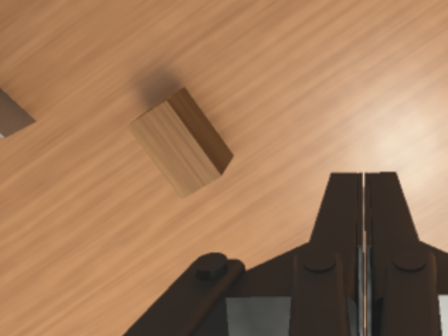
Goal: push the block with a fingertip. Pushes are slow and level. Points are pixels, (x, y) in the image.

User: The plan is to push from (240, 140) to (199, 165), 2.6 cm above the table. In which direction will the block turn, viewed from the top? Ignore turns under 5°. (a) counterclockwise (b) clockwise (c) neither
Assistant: b
